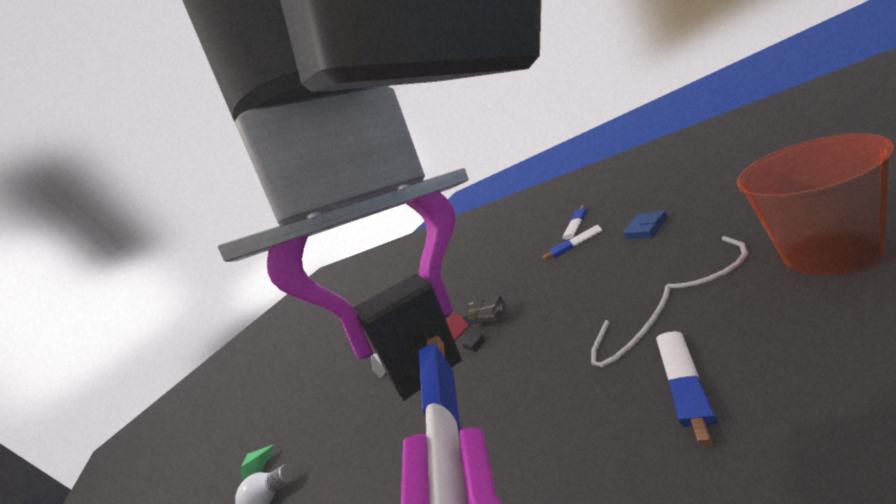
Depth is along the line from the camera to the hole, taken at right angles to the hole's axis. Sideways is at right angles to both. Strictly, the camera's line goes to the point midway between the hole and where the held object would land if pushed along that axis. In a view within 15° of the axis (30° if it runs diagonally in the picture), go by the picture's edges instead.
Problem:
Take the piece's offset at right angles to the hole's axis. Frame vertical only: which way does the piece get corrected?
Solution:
Toward the bottom
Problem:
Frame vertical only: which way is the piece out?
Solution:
Toward the top
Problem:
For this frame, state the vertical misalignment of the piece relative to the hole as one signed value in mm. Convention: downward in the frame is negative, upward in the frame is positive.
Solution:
+3.1 mm
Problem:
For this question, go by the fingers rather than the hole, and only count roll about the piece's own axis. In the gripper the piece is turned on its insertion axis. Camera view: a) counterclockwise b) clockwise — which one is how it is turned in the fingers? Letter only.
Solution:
a
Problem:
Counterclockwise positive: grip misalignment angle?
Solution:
+23°
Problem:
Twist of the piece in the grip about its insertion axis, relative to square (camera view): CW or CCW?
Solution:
CCW
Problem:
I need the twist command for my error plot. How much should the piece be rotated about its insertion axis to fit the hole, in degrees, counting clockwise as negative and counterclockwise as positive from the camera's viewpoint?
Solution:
-8°
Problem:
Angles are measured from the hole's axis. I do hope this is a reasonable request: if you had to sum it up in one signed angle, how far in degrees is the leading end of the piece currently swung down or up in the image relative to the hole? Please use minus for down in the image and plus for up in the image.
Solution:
+24°
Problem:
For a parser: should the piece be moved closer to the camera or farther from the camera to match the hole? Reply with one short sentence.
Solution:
It should be moved closer to the camera.
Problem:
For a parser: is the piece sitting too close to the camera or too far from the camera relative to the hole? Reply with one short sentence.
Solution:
It is too far from the camera.
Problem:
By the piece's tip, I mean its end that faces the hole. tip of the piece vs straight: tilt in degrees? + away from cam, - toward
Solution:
+6°
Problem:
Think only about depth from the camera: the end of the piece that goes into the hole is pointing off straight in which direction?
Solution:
Away from the camera
